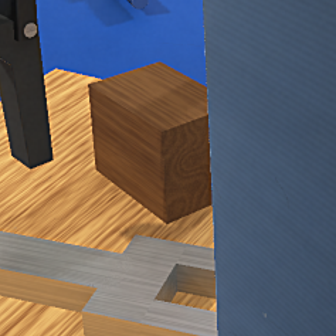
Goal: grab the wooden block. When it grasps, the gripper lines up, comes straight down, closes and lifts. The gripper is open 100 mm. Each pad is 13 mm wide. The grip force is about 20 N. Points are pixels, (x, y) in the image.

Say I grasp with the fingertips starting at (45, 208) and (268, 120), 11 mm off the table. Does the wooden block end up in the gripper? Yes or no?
Yes
